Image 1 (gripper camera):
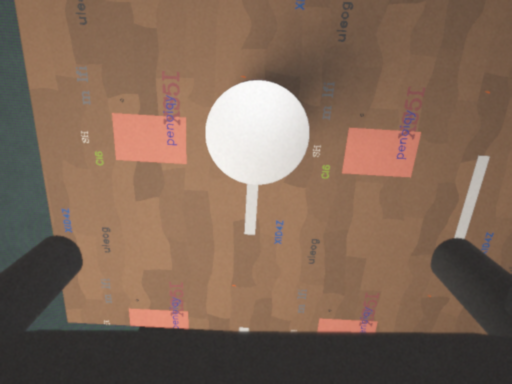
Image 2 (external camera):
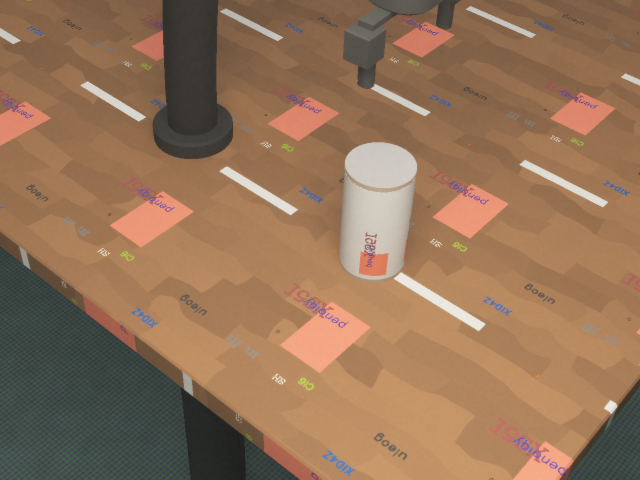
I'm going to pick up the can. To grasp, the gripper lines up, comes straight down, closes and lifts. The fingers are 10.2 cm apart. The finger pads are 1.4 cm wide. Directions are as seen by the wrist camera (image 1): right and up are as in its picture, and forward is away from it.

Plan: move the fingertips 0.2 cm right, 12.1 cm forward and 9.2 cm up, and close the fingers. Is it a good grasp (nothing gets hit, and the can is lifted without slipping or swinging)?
No.

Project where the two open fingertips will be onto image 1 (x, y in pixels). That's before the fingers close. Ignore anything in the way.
(182, 81) and (335, 82)

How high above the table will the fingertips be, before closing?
10.2 cm

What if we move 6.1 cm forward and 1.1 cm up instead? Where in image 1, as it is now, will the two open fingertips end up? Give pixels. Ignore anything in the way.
(150, 207) and (362, 208)

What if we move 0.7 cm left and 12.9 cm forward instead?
(172, 219) and (320, 220)
